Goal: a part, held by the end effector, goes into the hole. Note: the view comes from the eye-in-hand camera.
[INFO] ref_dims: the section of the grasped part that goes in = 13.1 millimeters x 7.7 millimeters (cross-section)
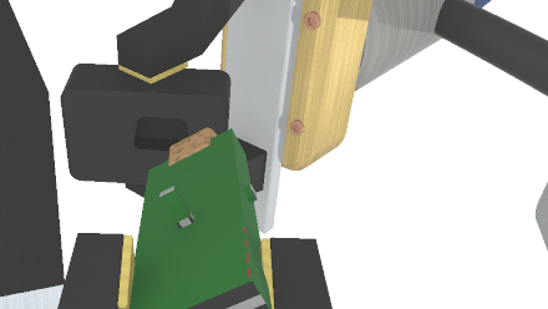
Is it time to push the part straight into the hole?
Not yet. Tilt the part's back end 2° left and 6° farther from the camera, pivoting on its tip. Turn it 30° clockwise, as seen from its back end. Shift the part 8.9 mm left and 10.6 mm farther from the camera. Then slide it straight in.
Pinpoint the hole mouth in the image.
x=161, y=134
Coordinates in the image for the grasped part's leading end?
x=196, y=150
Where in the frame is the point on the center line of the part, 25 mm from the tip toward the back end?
x=196, y=205
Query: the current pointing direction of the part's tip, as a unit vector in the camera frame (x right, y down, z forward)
[0.01, -0.62, 0.78]
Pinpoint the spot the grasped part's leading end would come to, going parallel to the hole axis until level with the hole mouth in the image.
x=202, y=103
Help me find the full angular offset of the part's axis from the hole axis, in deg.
7
